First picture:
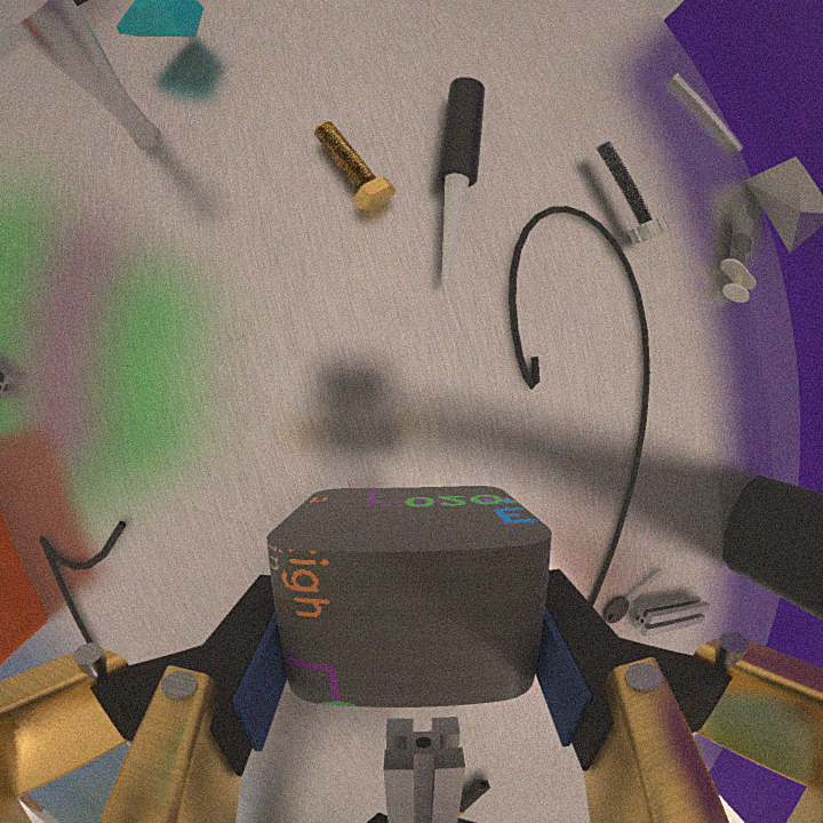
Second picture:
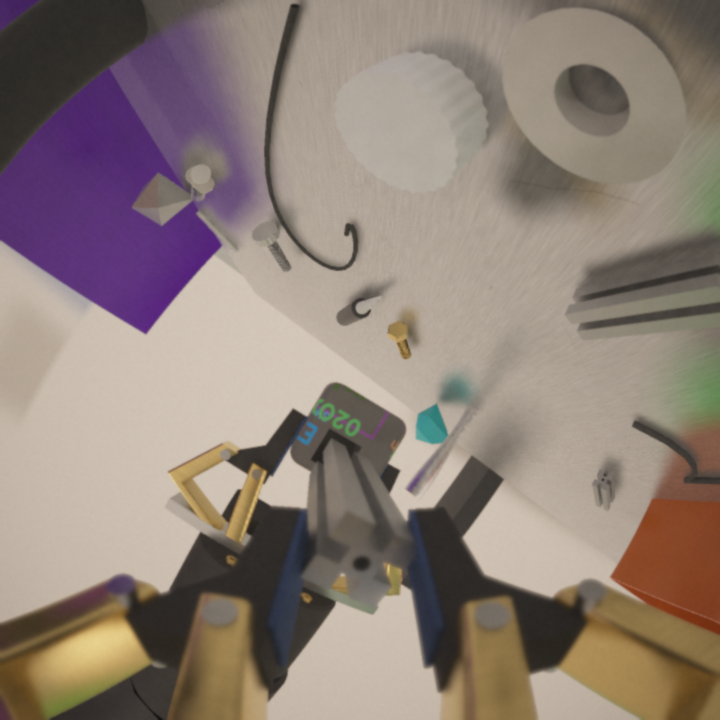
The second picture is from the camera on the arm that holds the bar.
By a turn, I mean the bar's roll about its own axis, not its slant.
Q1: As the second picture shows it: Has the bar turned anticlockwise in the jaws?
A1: no
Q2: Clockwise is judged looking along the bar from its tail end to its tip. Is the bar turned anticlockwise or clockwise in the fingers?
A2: clockwise
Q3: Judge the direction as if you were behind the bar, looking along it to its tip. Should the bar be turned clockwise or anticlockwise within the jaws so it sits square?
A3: anticlockwise
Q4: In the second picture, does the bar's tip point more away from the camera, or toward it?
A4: away
